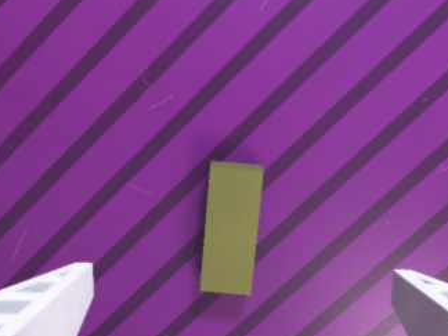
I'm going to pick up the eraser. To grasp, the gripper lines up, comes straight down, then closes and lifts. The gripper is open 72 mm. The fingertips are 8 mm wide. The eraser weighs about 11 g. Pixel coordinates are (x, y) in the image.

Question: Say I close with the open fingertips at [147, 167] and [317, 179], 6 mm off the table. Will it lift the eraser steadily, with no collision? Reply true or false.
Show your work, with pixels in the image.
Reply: Way in: clear.
The fingers overlap it by 6 mm from their tips.
Width at the pads: 21 mm
Once gripped, the pads press on it head-on.
Weight: about 11 g
Center of mass: [230, 227], 25 mm horizontally from the middle of where it's gripped
The pads can hold that.
Answer: true
